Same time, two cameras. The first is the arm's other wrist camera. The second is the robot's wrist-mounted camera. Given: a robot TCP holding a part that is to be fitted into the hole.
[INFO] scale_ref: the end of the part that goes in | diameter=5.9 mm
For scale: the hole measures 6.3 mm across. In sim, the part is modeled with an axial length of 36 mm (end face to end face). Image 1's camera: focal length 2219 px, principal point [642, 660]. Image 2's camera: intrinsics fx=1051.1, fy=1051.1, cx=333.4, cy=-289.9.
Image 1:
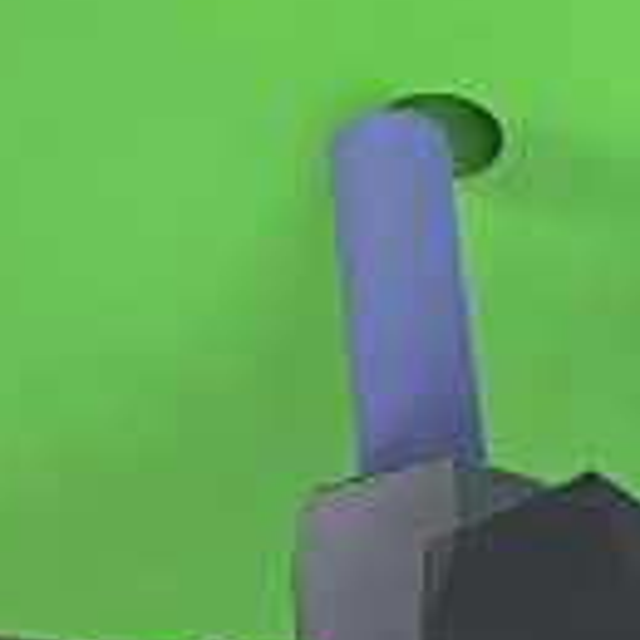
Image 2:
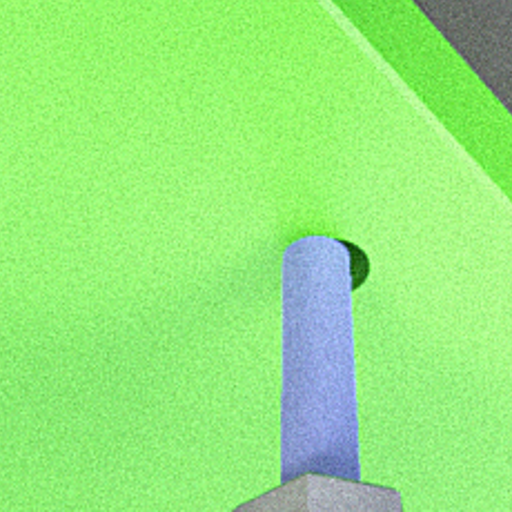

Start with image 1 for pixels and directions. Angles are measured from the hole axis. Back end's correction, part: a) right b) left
b

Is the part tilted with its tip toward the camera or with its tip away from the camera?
It's tilted 4° with its tip toward the camera.

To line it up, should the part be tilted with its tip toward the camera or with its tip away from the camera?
Tilt it 4° with its tip away from the camera.

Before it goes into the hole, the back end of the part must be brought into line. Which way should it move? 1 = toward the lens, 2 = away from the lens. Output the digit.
1

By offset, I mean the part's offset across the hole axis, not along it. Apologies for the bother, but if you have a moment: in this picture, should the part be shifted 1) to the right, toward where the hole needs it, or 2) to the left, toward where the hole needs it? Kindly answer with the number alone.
1

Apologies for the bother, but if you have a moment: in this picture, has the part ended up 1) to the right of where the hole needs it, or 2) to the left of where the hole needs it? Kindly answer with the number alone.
2

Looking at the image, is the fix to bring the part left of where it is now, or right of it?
The fix is to bring it right.
